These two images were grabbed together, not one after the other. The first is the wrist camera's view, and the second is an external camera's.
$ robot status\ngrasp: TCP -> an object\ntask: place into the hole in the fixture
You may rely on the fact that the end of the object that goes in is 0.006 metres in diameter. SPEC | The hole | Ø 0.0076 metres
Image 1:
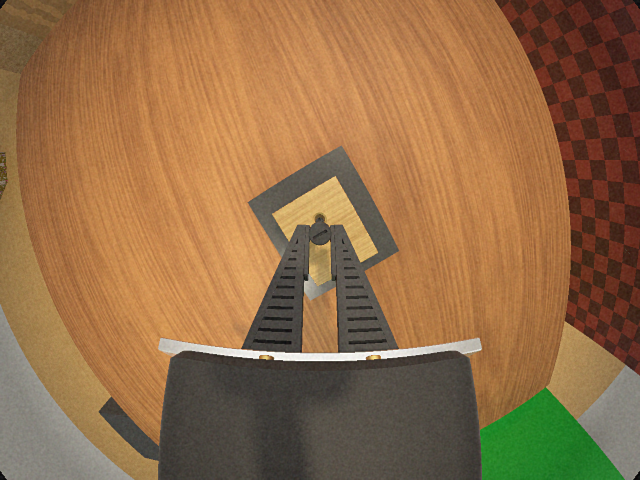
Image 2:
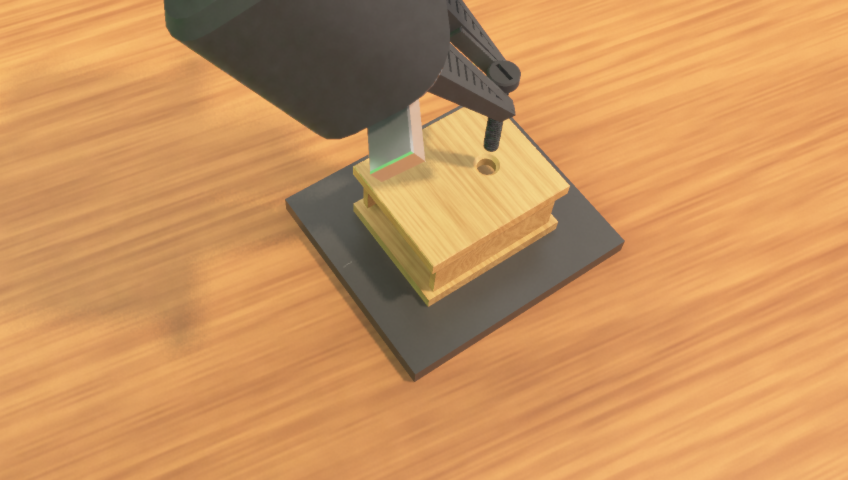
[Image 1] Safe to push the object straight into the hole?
Yes. It's lined up and straight, so guide it straight in.
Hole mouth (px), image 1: (319, 219)
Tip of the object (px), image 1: (319, 221)
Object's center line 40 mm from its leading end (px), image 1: (319, 233)
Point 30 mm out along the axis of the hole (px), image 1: (319, 226)
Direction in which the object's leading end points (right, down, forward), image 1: [0.00, -0.22, 0.98]
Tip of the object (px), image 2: (490, 145)
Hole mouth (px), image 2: (486, 164)
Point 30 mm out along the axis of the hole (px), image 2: (496, 116)
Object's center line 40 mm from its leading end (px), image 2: (503, 76)
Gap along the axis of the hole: 12.3 mm
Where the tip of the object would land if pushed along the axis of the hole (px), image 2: (487, 164)
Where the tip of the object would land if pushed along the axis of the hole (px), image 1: (319, 219)
